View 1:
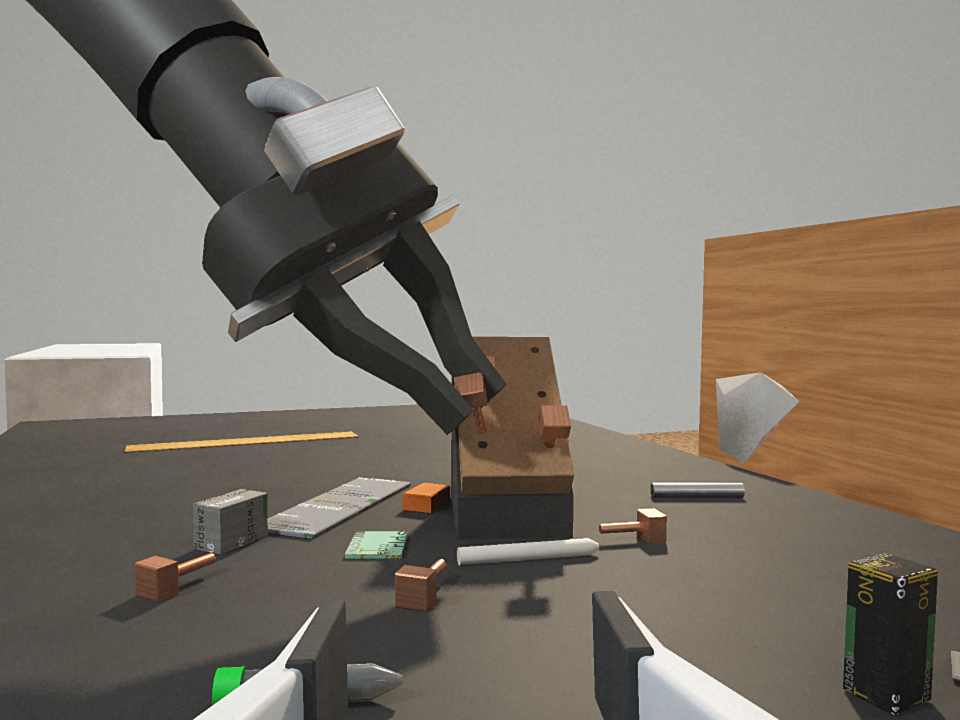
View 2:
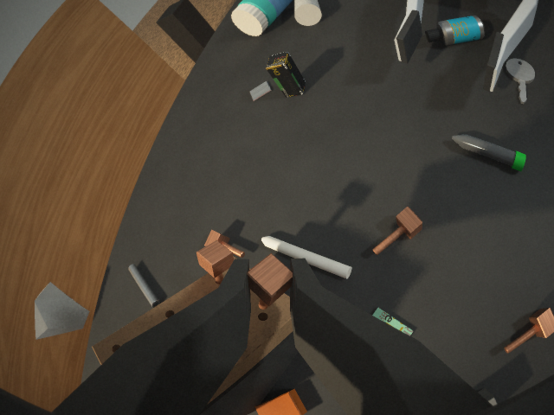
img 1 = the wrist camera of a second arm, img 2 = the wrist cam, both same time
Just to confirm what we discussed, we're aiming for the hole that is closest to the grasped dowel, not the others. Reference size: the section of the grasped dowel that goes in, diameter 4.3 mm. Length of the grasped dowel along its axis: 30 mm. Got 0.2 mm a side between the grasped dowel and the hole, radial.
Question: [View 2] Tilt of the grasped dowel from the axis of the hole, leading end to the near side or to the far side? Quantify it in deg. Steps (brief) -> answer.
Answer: Leading end at [263, 305]
30 mm back along its center line: [271, 274]
If it were straight, that would be at [261, 256]
The difference has a component of 15.3 px to the near side
At about 2.01 px/mm, that's 15.3 / 2.01 = 7.6 mm
Its tail end leans asin(7.6 / 30) = 15° that way, so its leading end points to the far side
So: 15 degrees to the far side

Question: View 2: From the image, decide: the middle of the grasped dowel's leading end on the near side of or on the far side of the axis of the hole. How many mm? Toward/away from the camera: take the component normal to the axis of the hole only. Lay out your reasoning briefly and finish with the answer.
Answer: View 2: leading end at [263, 305], hole at [263, 316]
View 1: leading end at [482, 431], hole at [482, 444]
Let g be the gap along the axis, d the offset away from view 2's camera, and s the offset to the right in view 2
s ≈ 0.4 mm
In view 2 it looks 5.0 mm out along the axis: 0.56 g + 0.83 d = 5.0
In view 1 it looks 6.1 mm out along the axis: 0.62 g - 0.45 d - 0.64 s = 6.1
Solving: g = 9.8 mm, d = -0.6 mm
So: 0.6 mm to the near side

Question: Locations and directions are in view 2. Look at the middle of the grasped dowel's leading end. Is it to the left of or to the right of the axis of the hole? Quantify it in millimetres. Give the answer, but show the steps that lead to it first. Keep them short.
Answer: Leading end at [263, 305], hole at [263, 316]
Gap along the axis ≈ 9.9 mm
Pushed straight in, it lands at [263, 317]
Its miss has a component of 0.8 px right
Scale that way ≈ 2.16 px/mm
Offset = 0.8 / 2.16 = 0.4 mm
So: 0.4 mm right

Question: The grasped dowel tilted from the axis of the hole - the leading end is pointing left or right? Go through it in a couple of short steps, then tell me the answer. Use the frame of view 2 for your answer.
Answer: Leading end at [263, 305]
30 mm back along its center line: [271, 274]
If it were straight, that would be at [261, 256]
The difference has a component of 9.2 px right
At about 2.82 px/mm, that's 9.2 / 2.82 = 3.3 mm
Its tail end leans asin(3.3 / 30) = 6° that way, so its leading end points left
So: Left
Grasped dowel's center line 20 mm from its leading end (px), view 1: [473, 400]
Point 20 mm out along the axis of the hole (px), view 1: [485, 417]
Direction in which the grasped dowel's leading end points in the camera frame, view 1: [0.21, 0.74, 0.63]
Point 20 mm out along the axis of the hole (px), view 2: [261, 290]
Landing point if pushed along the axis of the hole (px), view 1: [481, 444]
